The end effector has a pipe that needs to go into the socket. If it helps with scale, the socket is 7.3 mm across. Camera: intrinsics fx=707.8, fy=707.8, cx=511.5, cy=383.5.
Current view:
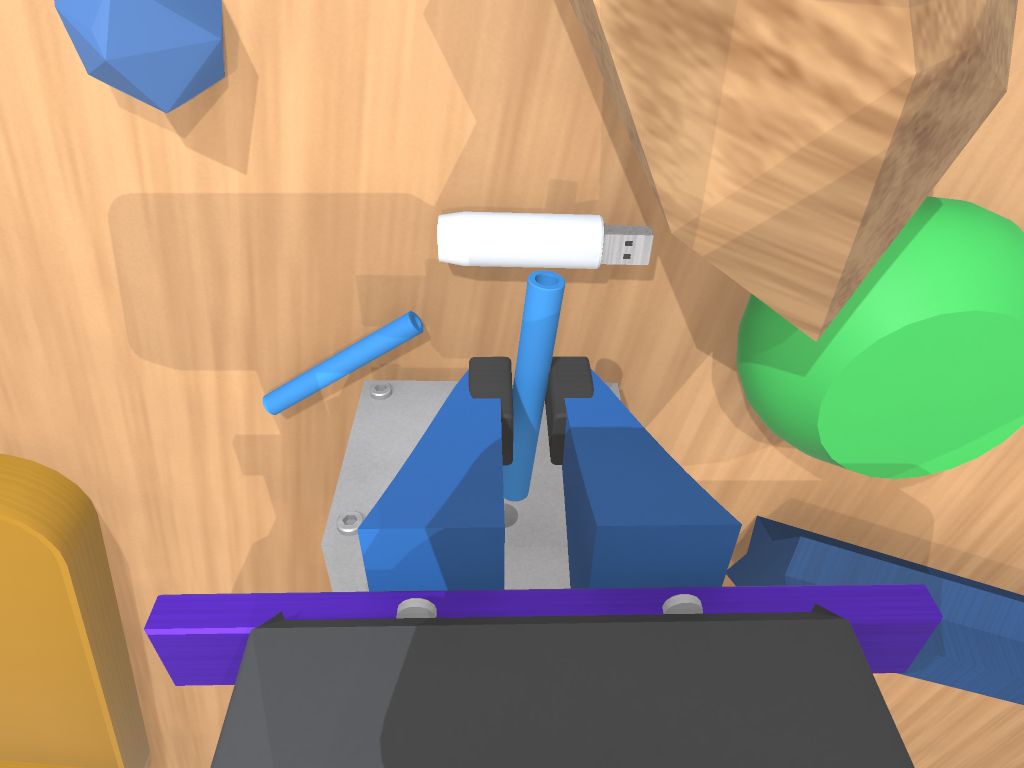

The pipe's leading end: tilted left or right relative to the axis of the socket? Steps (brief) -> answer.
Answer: Leading end at (513, 490)
50 mm back along its center line: (543, 299)
If it were straight, that would be at (517, 297)
The difference has a component of 26.0 px right
At about 5.63 px/mm, that's 26.0 / 5.63 = 4.6 mm
Its rear end leans asin(4.6 / 50) = 5° that way, so its leading end points left
So: Left

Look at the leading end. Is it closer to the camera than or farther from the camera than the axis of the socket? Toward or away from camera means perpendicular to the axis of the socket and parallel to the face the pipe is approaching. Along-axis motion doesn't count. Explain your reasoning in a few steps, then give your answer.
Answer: Leading end at (513, 490), socket at (502, 515)
Gap along the axis ≈ 6.8 mm
Pushed straight in, it lands at (513, 510)
Its miss has a component of 5.0 px farther from the camera
Scale that way ≈ 3.39 px/mm
Offset = 5.0 / 3.39 = 1.5 mm
So: Farther

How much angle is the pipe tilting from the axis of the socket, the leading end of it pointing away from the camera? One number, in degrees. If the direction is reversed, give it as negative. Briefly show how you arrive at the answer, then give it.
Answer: If it were straight, the pipe would be seen about 43° from end-on
It's seen about 43° from end-on
Its rear end leans 43 - 43 = 0°
So: 0
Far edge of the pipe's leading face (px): (513, 479)
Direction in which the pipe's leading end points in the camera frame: [-0.10, 0.77, 0.63]
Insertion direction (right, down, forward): [-0.01, 0.78, 0.63]
